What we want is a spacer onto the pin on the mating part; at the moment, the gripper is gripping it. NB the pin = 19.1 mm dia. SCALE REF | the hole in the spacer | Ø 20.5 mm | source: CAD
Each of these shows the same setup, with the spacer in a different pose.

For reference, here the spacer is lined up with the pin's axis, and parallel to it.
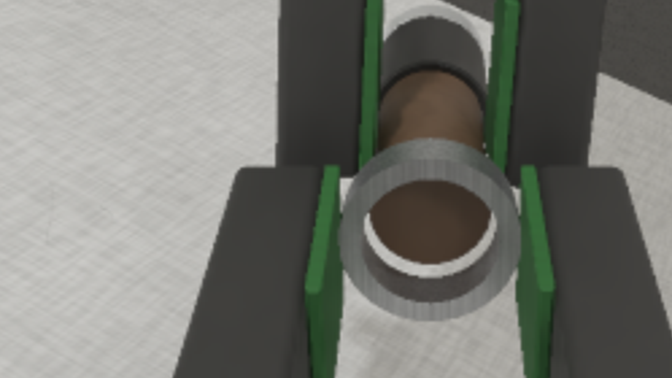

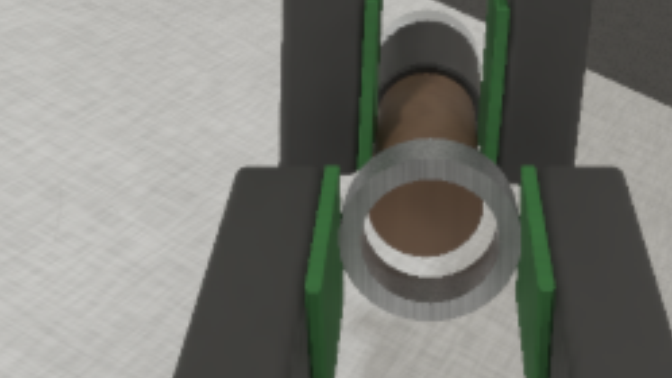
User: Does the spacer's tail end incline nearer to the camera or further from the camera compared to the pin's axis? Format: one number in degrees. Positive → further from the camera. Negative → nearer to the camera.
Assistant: 0

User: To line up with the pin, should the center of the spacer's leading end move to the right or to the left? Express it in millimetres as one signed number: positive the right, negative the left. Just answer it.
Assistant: -0.8

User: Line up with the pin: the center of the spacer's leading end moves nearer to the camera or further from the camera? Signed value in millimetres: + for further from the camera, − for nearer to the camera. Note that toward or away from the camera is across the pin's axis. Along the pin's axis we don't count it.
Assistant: 3.7
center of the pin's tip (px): (425, 206)

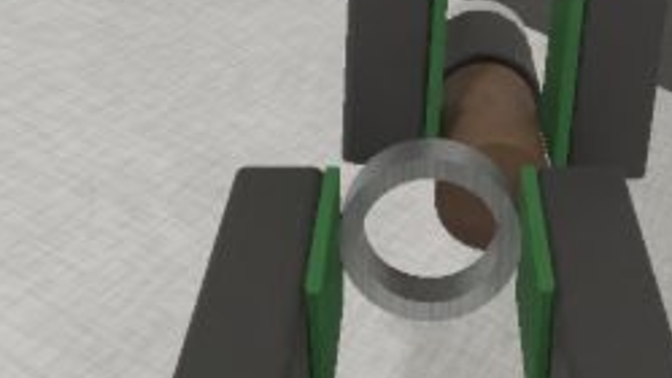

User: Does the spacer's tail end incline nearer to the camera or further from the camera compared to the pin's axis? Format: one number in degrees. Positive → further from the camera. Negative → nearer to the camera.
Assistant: 0

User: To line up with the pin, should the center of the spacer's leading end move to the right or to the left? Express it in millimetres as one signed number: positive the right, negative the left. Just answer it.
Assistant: 10.2
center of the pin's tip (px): (494, 198)

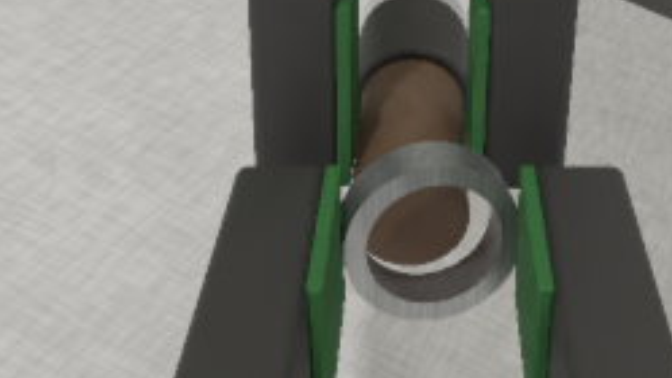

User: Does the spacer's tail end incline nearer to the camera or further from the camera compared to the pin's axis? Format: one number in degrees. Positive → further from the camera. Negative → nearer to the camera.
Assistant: -1

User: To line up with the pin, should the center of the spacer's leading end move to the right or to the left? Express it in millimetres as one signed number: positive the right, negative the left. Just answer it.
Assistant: -2.5

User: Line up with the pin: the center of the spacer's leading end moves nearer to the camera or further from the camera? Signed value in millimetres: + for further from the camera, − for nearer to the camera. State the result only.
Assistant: 2.5
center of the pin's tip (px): (409, 216)

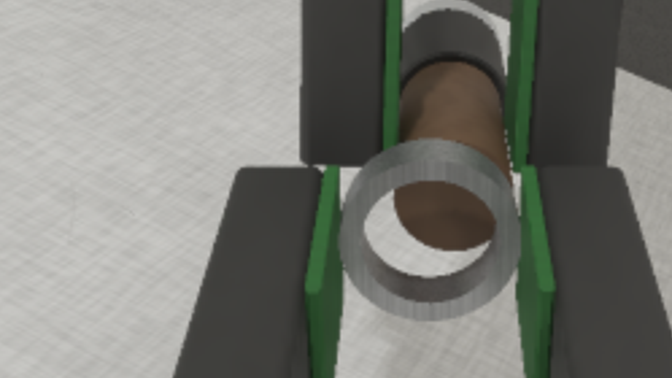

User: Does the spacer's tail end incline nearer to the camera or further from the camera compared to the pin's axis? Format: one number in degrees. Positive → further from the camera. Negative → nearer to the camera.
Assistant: 1

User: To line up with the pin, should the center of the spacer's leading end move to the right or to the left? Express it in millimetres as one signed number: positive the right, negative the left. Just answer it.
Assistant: 3.8

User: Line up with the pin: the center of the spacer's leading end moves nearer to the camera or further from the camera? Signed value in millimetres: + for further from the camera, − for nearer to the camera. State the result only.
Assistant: -0.9
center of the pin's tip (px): (453, 197)

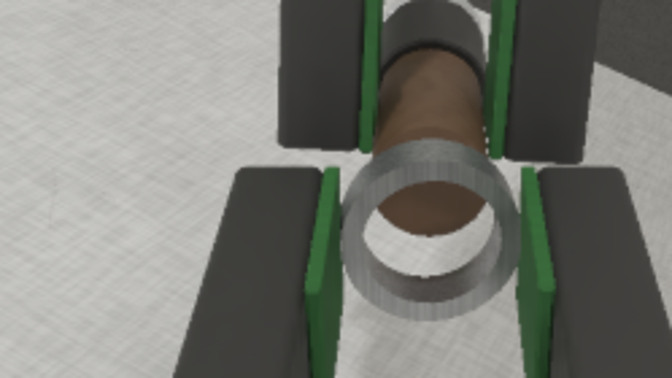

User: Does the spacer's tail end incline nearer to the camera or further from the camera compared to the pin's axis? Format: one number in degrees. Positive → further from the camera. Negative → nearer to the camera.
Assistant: 1

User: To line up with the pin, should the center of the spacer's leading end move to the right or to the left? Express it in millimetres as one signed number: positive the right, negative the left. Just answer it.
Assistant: 0.3

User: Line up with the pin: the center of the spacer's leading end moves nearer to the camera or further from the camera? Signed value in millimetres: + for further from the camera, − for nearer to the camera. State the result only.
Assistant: -3.0
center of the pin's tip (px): (430, 183)
